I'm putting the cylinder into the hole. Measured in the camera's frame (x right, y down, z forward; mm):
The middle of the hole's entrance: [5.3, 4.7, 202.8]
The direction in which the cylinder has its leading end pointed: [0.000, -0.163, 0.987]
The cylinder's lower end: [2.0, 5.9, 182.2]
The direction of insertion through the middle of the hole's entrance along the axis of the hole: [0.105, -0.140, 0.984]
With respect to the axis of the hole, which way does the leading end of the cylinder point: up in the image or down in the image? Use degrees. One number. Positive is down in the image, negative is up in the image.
-1.3
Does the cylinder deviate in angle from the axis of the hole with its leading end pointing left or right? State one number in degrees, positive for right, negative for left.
-6.0
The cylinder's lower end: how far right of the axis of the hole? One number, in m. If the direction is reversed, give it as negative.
-0.0012
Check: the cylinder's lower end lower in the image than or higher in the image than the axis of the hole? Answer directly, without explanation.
higher
